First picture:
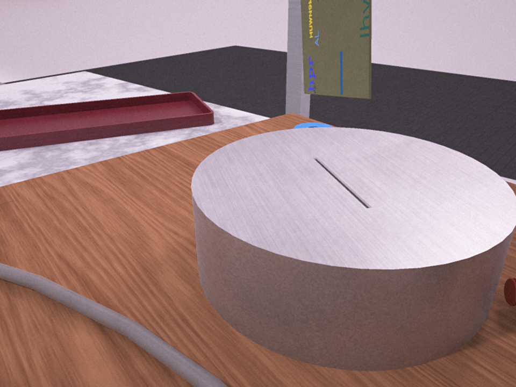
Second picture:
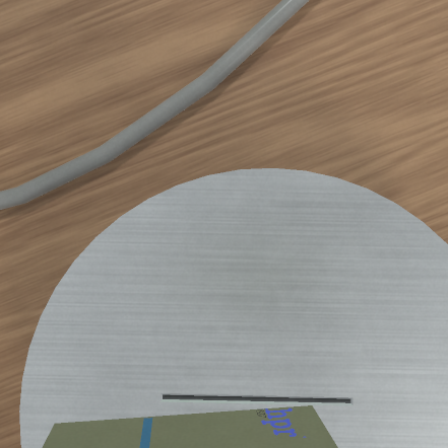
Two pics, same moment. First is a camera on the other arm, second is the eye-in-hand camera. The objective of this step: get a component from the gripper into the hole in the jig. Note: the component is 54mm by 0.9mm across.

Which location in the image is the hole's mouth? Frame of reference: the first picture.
[339, 179]
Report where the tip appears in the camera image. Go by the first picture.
[332, 95]
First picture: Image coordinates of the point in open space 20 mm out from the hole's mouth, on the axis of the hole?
[342, 138]
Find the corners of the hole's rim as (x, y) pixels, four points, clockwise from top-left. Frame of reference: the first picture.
[315, 159], [317, 158], [368, 205], [366, 206]
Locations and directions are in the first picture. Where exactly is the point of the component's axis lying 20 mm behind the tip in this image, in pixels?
[331, 40]
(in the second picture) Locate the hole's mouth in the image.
[256, 399]
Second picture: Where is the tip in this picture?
[188, 415]
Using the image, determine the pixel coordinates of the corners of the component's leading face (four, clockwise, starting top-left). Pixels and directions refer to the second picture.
[62, 422], [305, 405], [305, 409], [61, 426]
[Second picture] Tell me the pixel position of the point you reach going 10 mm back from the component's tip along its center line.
[189, 435]
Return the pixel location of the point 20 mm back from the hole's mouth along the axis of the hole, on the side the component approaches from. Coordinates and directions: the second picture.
[251, 429]
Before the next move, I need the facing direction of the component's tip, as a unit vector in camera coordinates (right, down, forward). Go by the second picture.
[-0.19, 0.01, 0.98]
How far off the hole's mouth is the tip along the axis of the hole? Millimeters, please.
42.5 mm
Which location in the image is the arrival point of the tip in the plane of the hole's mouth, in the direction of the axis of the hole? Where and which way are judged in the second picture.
[215, 356]
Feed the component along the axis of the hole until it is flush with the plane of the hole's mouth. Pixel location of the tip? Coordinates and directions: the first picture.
[325, 194]
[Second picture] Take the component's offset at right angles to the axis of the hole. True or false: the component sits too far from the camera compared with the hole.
False
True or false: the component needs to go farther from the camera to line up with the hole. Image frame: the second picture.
True
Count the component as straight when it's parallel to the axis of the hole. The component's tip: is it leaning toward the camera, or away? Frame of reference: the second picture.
away
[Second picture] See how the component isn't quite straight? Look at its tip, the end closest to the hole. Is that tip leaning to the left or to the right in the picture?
Left
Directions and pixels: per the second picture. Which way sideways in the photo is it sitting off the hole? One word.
left
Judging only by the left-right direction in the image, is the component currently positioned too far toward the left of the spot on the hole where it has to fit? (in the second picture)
Yes
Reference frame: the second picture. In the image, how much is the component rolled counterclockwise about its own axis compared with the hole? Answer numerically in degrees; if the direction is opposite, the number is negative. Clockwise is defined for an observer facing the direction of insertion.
1
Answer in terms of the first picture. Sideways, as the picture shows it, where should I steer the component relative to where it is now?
Further right
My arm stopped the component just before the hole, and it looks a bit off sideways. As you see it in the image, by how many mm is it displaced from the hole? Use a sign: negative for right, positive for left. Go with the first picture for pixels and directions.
+5.5 mm
